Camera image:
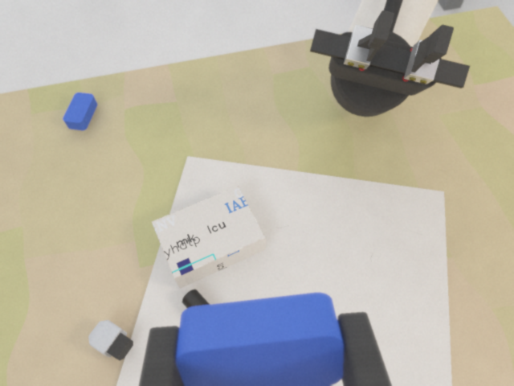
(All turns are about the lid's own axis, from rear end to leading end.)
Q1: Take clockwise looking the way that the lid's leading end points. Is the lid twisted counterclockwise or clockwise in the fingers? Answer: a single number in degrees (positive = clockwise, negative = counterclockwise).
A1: -4
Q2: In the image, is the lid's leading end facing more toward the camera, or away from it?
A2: away
